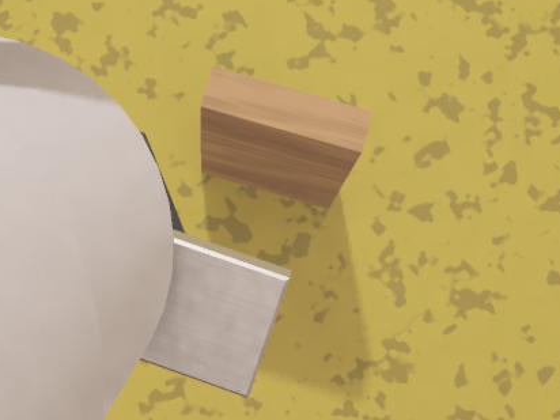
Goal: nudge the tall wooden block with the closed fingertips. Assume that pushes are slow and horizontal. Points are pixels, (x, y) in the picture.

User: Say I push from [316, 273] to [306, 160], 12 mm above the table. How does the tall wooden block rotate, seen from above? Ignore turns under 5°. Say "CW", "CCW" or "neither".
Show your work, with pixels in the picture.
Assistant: In the picture, it goes mostly up.
The center of mass is at [276, 145]. Projected to the push's height, it's at [271, 166].
The push's line passes right of the center of mass.
Pushing up, right of the center of mass, turns it counterclockwise.
Answer: CCW
